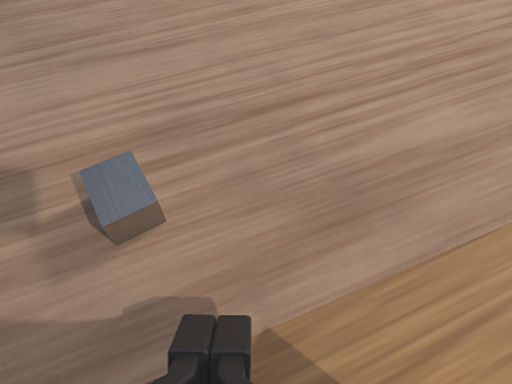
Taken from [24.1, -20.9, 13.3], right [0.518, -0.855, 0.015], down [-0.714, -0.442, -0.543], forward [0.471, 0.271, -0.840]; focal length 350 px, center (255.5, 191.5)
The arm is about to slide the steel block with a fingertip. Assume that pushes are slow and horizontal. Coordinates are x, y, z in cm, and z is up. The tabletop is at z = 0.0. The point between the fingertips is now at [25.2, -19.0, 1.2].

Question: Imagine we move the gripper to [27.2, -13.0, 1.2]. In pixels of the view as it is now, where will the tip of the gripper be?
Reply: [120, 213]

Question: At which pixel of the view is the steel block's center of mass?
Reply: [123, 197]

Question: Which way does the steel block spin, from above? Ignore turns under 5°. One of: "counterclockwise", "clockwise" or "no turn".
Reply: clockwise
